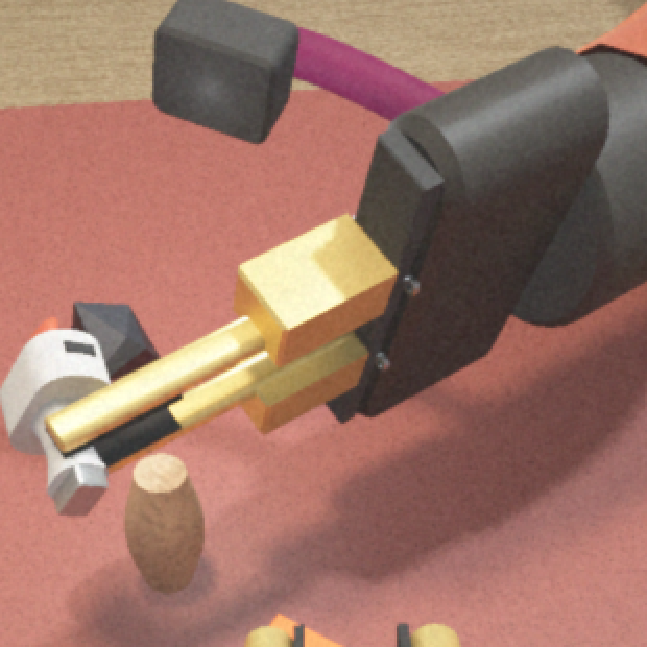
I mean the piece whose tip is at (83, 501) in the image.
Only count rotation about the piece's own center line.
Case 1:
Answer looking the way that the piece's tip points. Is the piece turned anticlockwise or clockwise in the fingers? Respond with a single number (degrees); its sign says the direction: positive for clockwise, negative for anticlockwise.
-29

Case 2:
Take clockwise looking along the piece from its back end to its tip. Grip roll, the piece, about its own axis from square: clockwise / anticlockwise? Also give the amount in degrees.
Anticlockwise, 29 deg
